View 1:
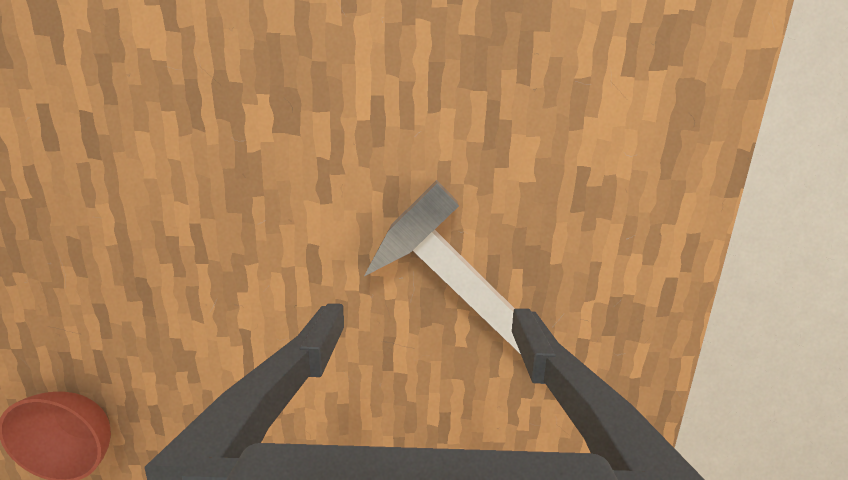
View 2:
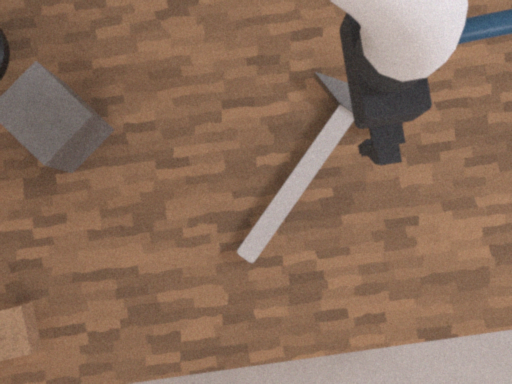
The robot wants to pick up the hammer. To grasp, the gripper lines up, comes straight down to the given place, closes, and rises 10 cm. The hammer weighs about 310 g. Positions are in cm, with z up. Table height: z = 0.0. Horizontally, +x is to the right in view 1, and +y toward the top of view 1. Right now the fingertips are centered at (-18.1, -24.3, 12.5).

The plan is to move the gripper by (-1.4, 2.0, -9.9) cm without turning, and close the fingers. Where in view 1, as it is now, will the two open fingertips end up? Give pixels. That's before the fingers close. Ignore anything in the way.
(354, 226) and (465, 228)

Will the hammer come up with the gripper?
No
